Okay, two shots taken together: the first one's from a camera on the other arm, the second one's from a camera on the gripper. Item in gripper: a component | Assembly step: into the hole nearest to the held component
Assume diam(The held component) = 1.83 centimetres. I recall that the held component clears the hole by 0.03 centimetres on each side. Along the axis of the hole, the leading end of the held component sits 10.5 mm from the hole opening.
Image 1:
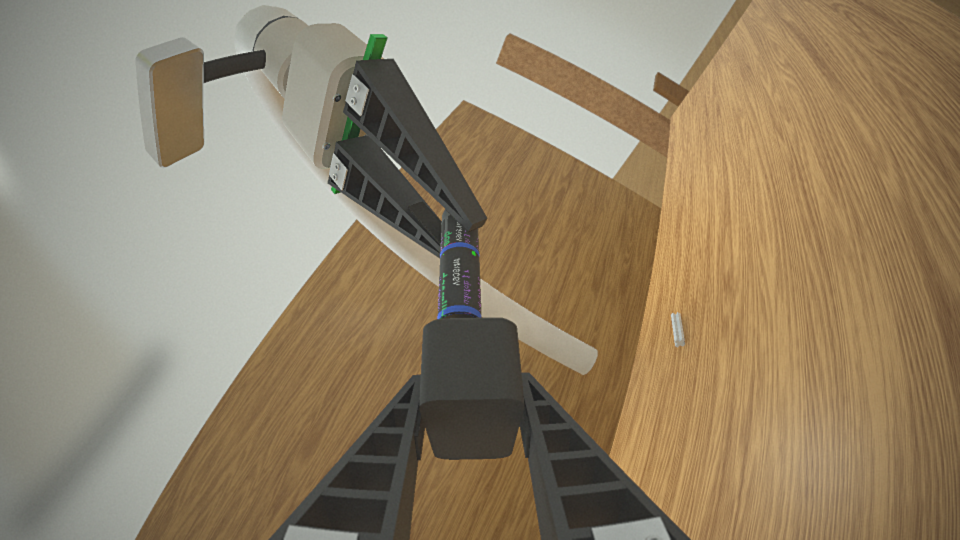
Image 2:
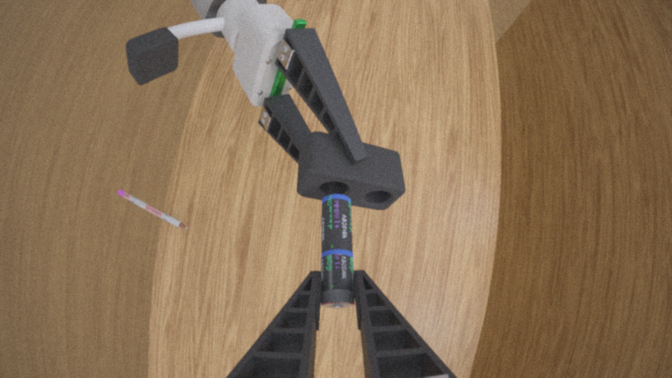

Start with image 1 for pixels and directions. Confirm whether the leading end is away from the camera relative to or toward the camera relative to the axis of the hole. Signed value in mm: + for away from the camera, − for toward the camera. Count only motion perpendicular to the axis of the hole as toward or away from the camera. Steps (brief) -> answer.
Image 1: leading end at (459, 324), hole at (471, 347)
Image 2: leading end at (336, 201), hole at (333, 190)
Let g be the gap along the axis, d the offset away from image 1's camera, and s the offset to the right in image 1
s ≈ -4.7 mm
In image 1 it looks 9.3 mm out along the axis: 0.86 g - 0.51 d - 0.01 s = 9.3
In image 2 it looks 1.4 mm across the axis (right is positive): 0.93 d - 0.36 s = 1.4
Solving: g = 10.6 mm, d = -0.3 mm
Final answer: -0.3

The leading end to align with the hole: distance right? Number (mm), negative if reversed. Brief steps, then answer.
Leading end at (459, 324), hole at (471, 347)
Gap along the axis ≈ 10.5 mm
Pushed straight in, it lands at (459, 347)
Its miss has a component of 12.0 px left
Scale that way ≈ 2.53 px/mm
Offset = 12.0 / 2.53 = 4.7 mm
Final answer: 4.7
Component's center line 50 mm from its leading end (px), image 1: (459, 237)
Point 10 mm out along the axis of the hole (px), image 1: (471, 326)
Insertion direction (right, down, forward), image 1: [0.02, 0.75, -0.66]
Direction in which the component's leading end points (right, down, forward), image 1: [0.02, 0.75, -0.66]
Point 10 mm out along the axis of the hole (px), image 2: (333, 204)
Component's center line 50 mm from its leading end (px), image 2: (337, 279)
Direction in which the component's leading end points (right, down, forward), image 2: [-0.01, -0.85, 0.53]
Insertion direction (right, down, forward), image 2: [-0.01, -0.85, 0.53]
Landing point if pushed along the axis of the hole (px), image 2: (335, 187)

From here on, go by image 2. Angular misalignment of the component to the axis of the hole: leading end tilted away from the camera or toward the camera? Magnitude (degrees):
0°
